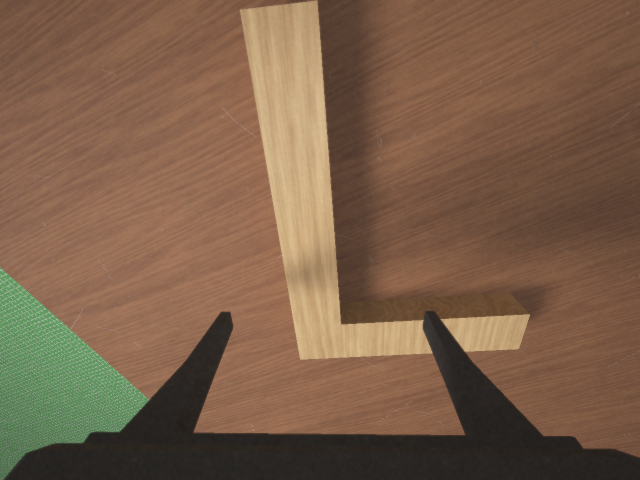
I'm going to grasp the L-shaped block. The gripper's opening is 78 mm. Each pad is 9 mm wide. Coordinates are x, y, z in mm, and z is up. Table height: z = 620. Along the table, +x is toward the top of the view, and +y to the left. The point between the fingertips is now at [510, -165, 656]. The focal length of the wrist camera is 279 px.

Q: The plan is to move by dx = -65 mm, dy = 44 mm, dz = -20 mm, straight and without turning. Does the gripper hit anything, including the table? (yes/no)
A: no

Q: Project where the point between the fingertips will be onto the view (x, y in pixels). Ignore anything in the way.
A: [249, 380]

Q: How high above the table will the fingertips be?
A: 16 mm
